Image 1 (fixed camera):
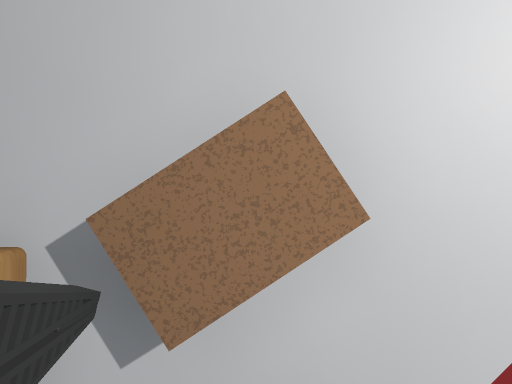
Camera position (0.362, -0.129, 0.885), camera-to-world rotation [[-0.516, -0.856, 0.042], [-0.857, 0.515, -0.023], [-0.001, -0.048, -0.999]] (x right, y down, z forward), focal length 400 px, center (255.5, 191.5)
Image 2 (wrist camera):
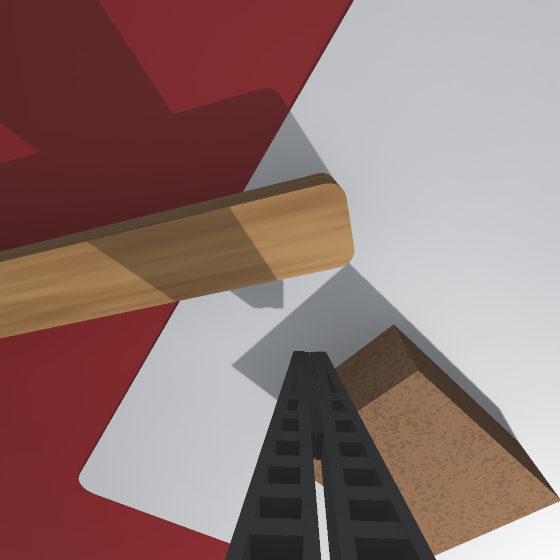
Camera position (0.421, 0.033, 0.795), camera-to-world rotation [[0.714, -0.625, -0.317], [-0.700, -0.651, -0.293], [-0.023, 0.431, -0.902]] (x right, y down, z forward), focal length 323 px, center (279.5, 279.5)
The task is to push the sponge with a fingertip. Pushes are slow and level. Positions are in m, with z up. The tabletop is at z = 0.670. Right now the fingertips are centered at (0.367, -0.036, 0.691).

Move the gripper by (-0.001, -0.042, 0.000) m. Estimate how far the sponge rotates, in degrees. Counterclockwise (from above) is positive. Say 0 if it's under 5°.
0

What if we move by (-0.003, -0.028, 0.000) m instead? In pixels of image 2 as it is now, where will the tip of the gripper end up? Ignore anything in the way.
(346, 405)

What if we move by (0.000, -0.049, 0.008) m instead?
(386, 442)
